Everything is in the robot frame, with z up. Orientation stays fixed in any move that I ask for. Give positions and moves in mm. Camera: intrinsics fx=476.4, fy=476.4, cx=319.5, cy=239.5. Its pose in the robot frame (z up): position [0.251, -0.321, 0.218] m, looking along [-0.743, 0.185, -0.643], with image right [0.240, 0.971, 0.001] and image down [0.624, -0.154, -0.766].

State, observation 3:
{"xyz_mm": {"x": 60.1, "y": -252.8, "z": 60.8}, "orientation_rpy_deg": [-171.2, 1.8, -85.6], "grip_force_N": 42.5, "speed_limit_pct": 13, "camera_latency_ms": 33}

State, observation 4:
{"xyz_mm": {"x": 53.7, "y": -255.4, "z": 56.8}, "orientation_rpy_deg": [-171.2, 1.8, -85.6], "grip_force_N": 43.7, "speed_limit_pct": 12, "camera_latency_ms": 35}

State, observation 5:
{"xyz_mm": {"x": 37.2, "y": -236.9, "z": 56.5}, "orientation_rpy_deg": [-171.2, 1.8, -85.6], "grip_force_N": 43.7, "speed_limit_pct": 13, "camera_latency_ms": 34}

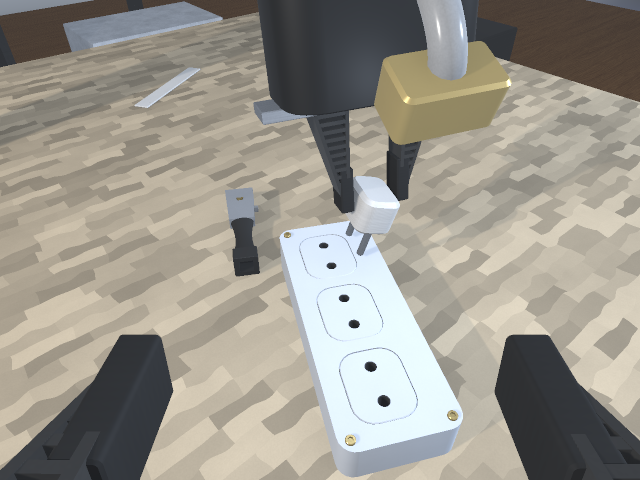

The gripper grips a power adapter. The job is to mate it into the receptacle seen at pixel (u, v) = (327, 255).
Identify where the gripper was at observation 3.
{"x": 60.1, "y": -252.8, "z": 60.8}

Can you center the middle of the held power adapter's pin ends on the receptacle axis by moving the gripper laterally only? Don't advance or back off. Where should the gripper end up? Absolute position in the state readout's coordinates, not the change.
{"x": 41.0, "y": -254.9, "z": 56.5}
